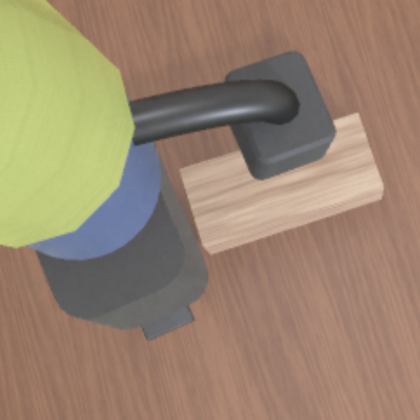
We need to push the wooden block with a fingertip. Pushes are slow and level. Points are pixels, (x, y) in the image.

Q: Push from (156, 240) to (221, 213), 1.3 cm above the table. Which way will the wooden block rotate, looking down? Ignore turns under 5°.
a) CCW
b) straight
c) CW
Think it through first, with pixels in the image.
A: In the image, it goes mostly right.
The center of mass is at (283, 184).
The push's line passes through the center of mass.
Pushing right, through the center of mass, slides it with almost no turn.
Answer: b
